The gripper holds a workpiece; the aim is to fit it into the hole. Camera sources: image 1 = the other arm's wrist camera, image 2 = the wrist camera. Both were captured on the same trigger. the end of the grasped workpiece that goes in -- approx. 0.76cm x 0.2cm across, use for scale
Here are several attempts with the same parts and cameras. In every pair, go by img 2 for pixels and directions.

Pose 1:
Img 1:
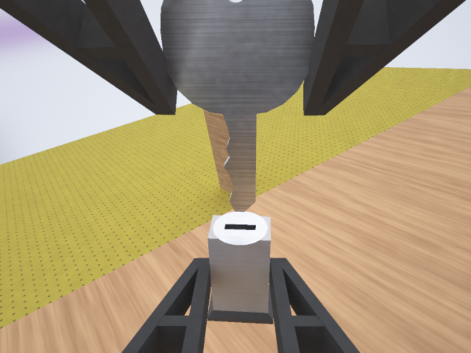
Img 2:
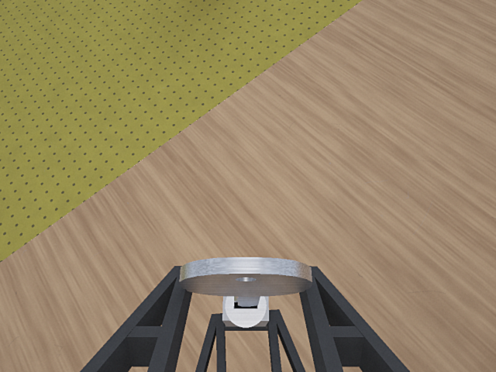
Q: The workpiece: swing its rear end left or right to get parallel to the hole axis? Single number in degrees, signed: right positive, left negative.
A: 0
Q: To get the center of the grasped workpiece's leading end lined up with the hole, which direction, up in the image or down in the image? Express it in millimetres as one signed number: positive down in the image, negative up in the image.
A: 0.0
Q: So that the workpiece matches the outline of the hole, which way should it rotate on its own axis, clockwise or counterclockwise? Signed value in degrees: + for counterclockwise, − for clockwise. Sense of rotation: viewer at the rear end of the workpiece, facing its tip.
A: 0
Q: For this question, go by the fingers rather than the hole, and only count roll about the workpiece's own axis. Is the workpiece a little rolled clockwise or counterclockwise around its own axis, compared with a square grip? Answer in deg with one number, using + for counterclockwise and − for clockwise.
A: 0
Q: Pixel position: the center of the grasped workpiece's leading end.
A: (245, 303)
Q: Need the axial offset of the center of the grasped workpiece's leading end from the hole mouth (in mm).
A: 5.3

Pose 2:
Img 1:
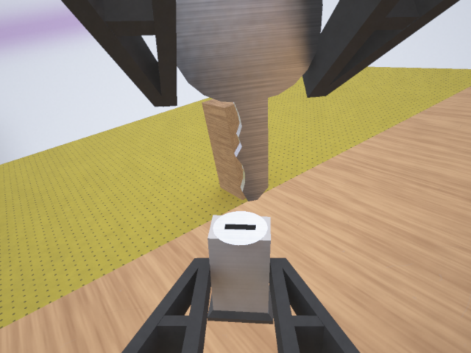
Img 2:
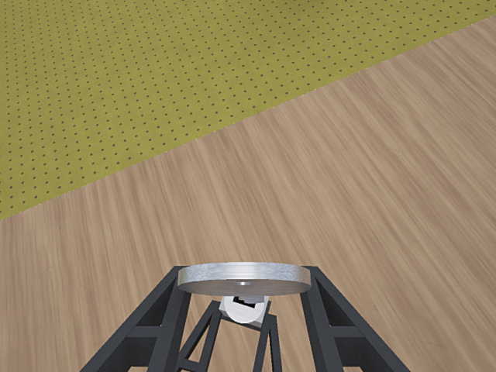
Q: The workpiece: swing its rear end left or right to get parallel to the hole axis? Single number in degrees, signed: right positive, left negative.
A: +2
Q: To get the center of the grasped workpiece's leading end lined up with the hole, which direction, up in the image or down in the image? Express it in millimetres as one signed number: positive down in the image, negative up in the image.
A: -0.5
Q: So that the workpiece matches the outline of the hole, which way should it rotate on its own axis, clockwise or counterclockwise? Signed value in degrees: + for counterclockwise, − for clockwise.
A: -17
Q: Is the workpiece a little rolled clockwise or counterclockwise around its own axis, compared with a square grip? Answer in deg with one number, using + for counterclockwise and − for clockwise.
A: 0
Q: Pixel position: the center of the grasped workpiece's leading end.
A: (252, 300)
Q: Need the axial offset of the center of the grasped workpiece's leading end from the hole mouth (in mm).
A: 8.4

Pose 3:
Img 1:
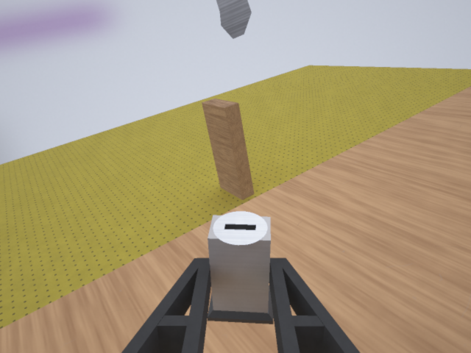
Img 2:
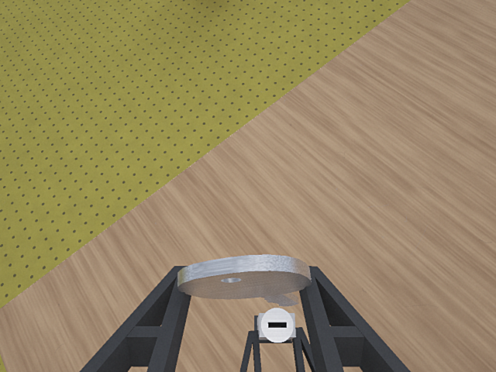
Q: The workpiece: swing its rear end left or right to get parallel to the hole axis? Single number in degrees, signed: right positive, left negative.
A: +20
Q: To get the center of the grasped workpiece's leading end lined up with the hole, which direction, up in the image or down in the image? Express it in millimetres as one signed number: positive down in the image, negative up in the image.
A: +3.2
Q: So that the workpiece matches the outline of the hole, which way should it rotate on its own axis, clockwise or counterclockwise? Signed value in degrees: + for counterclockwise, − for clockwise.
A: -4
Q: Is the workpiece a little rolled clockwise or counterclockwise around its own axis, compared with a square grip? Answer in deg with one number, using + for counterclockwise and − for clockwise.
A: +4
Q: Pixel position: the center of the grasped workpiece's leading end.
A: (288, 302)
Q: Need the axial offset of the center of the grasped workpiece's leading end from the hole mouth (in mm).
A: 43.9

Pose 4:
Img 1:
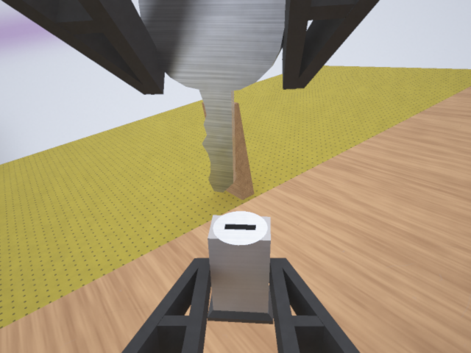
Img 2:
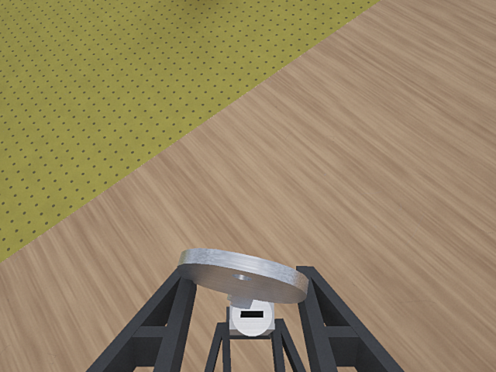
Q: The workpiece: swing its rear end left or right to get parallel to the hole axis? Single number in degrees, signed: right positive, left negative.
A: 0
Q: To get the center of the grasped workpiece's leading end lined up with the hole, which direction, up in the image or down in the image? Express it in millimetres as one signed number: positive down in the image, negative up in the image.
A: +1.7
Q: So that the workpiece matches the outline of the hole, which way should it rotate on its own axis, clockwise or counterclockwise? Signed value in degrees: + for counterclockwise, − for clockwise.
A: +12
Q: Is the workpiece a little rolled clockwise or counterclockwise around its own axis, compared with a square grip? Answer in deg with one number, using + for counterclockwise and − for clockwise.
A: -12
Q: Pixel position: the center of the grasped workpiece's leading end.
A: (238, 304)
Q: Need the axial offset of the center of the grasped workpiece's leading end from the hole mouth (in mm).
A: 9.8

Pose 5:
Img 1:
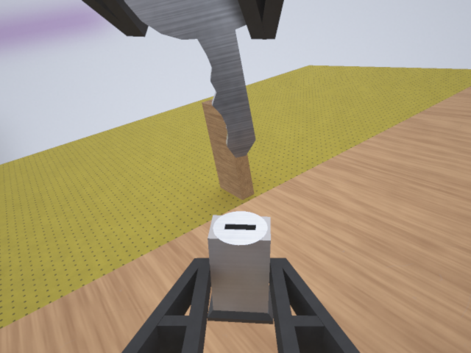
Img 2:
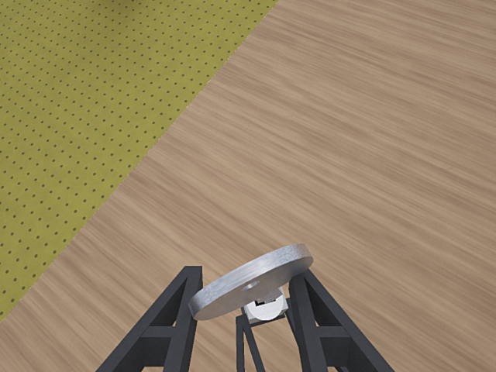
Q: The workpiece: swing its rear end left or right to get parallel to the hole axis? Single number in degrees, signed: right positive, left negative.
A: +10
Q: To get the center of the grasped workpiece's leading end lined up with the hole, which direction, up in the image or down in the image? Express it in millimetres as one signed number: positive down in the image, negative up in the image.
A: -1.7
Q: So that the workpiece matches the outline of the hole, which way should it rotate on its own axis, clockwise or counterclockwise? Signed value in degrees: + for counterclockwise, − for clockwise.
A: -11
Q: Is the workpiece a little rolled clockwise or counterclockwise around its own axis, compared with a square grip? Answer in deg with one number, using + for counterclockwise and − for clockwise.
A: +26
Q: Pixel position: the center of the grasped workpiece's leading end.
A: (271, 297)
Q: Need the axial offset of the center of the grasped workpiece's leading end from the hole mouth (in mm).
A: 20.8

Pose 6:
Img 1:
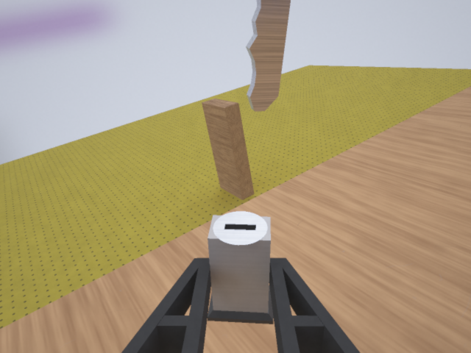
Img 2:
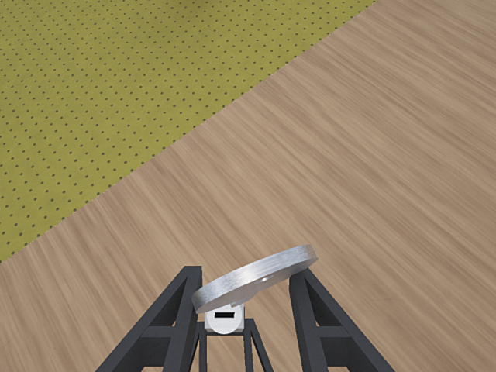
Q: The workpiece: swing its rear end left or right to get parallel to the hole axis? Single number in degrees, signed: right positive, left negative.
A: -5
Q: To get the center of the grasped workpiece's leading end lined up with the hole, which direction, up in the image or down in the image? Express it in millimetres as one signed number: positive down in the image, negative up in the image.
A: +0.8
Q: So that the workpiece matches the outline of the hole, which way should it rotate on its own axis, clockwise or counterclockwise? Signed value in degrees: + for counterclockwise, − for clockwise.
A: -23
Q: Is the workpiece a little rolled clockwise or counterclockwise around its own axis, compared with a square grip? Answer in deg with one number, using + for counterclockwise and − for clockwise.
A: +23
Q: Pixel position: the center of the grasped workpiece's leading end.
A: (236, 302)
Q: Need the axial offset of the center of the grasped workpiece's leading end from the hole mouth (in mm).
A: 30.0
